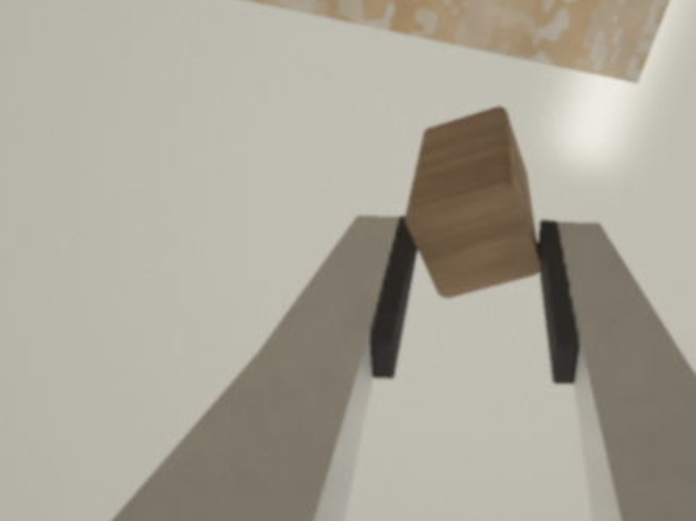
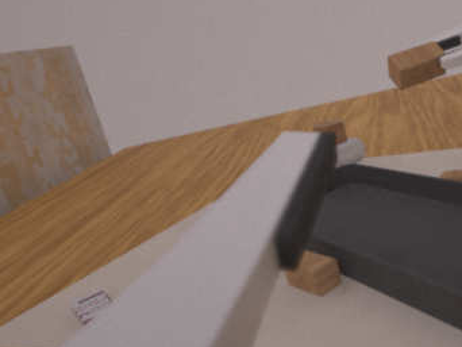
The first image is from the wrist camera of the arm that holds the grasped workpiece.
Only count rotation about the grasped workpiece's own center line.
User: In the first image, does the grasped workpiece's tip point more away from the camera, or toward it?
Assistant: away
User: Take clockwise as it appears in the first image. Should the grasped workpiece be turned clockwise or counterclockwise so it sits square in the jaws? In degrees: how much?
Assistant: 20° clockwise
